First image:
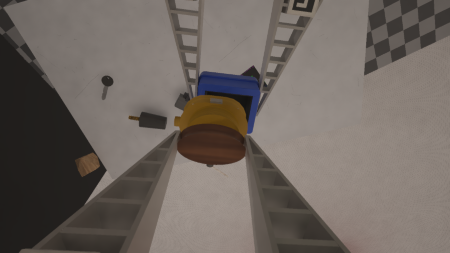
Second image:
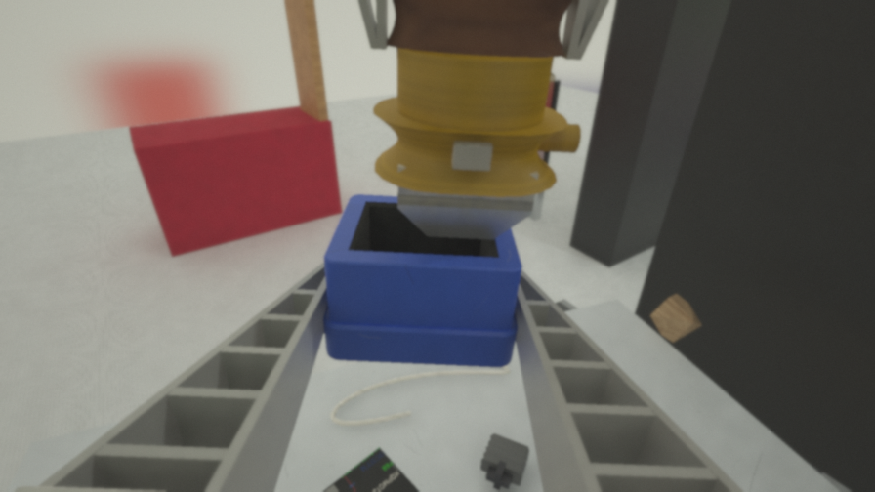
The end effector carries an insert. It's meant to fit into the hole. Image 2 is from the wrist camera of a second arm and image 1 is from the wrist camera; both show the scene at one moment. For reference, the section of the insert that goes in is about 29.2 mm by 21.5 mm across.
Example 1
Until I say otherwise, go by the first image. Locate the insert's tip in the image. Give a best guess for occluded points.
(215, 109)

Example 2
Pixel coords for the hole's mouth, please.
(226, 110)

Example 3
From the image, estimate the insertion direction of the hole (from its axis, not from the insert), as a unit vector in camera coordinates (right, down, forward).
[0.00, -0.47, 0.88]

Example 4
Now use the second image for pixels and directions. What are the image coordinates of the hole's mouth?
(425, 226)

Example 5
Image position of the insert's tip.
(459, 226)

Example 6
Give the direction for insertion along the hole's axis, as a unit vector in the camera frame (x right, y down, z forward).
[-0.05, 0.86, 0.51]

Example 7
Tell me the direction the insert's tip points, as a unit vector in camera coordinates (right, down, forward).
[-0.05, 0.86, 0.51]

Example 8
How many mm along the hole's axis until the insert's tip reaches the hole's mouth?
0 mm

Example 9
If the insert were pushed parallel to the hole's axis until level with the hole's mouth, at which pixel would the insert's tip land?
(459, 227)

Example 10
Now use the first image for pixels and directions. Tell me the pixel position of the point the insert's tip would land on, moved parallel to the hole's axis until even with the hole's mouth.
(215, 109)

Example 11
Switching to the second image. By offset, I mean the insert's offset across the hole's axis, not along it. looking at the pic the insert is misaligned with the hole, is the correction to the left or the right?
to the left

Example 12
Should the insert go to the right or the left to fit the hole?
It should go to the left.

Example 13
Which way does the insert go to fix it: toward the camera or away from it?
Toward the camera, 1 mm.

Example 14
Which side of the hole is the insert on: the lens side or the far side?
the far side

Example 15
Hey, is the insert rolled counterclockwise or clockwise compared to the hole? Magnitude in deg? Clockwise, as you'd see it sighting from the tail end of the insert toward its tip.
0°

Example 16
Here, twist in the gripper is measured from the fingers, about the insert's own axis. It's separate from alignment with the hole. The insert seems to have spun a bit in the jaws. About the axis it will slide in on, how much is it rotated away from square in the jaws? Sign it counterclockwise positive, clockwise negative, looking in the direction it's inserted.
-2°

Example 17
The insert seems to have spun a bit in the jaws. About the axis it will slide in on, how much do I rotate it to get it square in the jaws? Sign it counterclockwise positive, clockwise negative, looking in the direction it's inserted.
2°
